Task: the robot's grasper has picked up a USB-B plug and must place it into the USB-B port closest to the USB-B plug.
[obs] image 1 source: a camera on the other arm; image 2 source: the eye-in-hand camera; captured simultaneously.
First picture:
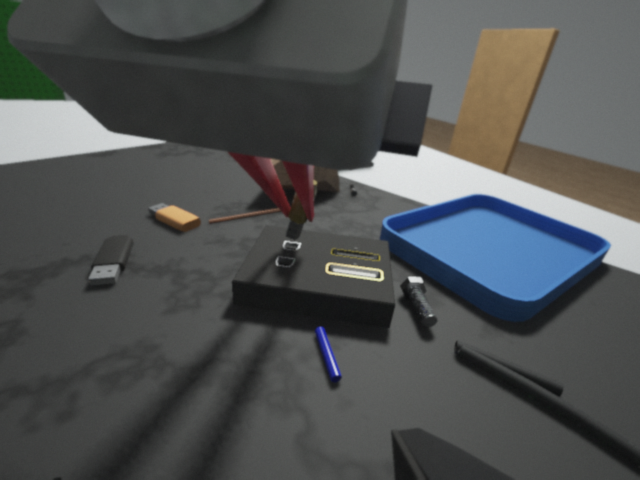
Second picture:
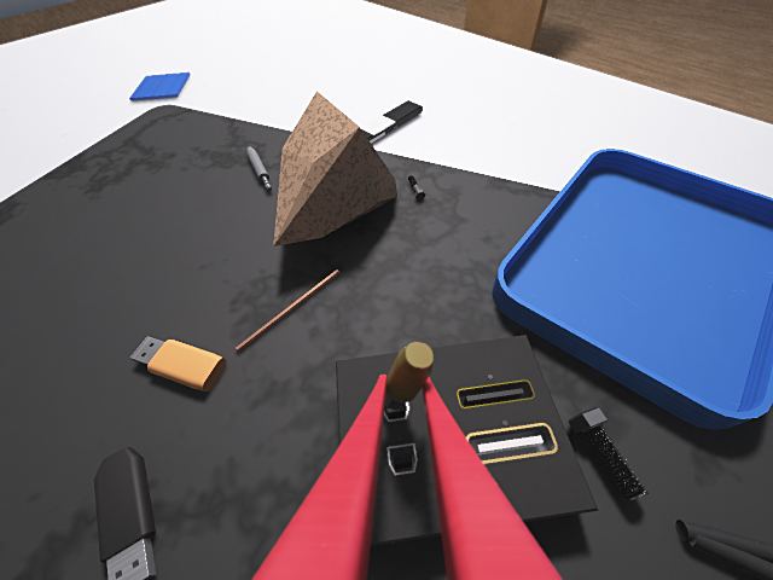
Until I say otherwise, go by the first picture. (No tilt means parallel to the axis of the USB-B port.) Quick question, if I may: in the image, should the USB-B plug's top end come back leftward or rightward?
It should come back 13° leftward.
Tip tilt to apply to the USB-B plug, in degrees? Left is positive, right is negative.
-13°
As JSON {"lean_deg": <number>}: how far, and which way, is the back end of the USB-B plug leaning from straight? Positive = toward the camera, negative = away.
{"lean_deg": 2}
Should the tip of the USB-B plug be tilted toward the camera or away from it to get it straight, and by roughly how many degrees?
Toward the camera, 2°
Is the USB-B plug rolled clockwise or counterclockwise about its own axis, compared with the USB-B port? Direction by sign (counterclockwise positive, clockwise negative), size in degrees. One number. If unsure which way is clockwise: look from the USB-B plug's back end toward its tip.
-8
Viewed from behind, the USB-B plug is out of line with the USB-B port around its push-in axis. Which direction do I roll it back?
Counterclockwise
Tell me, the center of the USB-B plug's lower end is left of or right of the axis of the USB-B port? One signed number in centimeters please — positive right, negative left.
0.01
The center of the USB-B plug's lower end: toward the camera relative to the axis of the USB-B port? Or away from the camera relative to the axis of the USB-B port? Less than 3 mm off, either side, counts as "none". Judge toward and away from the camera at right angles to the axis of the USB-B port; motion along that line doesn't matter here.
none
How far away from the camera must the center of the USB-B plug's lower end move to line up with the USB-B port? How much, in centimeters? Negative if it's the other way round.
-0.11
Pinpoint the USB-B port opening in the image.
(291, 245)
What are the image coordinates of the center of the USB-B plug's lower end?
(292, 236)
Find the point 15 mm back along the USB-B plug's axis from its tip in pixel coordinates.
(298, 214)
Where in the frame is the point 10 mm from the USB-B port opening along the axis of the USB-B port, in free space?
(292, 231)
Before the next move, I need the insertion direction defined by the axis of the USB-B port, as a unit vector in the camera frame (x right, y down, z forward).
[-0.08, 0.87, 0.49]
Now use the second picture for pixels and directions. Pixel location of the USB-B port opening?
(395, 408)
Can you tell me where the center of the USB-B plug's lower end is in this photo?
(394, 399)
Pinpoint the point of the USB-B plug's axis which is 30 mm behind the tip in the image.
(414, 364)
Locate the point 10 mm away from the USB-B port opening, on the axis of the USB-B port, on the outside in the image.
(394, 399)
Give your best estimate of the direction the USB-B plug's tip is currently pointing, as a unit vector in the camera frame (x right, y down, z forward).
[-0.18, 0.60, 0.78]
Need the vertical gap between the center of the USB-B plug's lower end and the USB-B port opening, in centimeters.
0.61 cm
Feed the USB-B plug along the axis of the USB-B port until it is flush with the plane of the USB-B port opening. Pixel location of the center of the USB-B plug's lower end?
(394, 405)
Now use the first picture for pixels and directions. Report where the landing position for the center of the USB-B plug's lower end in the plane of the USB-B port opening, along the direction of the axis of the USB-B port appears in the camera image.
(291, 244)
